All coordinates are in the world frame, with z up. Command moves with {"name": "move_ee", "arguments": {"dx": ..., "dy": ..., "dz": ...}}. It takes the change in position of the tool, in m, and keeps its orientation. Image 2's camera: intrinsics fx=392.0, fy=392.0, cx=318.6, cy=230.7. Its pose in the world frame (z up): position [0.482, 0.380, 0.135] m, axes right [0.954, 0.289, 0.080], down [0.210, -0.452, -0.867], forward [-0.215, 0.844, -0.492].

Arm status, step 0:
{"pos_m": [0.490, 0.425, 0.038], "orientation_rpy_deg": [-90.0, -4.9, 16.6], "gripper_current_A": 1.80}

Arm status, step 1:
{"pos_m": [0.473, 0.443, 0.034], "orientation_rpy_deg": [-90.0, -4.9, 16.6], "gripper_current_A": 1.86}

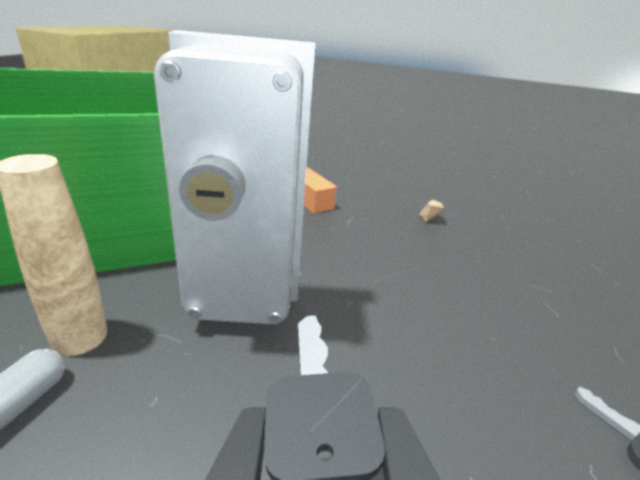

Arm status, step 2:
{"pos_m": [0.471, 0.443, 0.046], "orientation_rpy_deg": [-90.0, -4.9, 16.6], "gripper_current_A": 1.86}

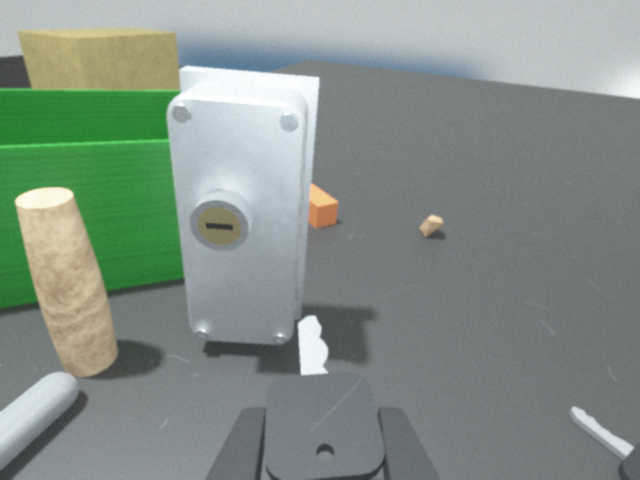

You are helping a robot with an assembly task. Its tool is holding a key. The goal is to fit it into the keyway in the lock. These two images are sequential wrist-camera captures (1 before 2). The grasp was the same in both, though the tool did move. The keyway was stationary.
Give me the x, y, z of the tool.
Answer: [0.471, 0.443, 0.046]
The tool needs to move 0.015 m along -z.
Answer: {"name": "move_ee", "arguments": {"dx": 0.000, "dy": 0.000, "dz": -0.015}}
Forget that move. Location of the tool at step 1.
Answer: [0.473, 0.443, 0.034]
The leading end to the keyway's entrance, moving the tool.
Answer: {"name": "move_ee", "arguments": {"dx": -0.036, "dy": 0.007, "dz": 0.022}}
